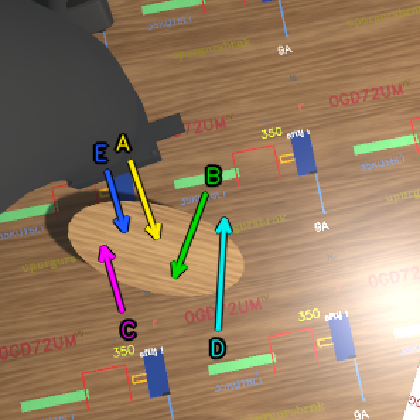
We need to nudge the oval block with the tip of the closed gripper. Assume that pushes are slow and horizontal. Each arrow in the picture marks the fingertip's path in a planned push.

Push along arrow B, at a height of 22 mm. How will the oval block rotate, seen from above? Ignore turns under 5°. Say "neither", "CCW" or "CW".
CW
